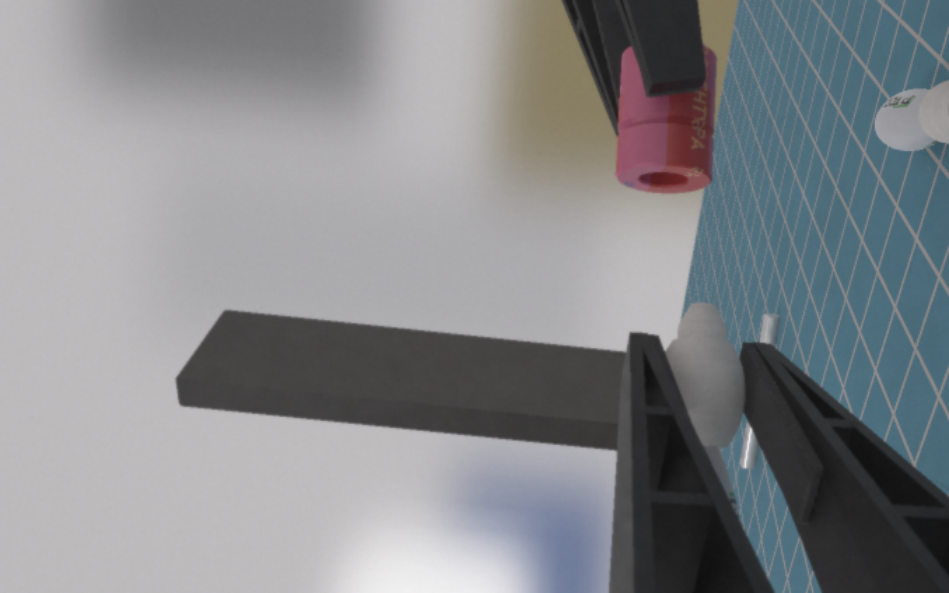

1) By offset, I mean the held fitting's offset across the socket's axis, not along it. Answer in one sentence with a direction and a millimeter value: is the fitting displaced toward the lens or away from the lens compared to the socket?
It is displaced 1.2 mm toward the lens.

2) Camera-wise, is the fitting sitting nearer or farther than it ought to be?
nearer
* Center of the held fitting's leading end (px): x=703, y=305
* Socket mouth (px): x=663, y=180
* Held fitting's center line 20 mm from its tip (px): x=698, y=423
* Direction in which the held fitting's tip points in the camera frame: [0.06, -0.98, 0.16]
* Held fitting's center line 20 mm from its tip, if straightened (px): x=698, y=423
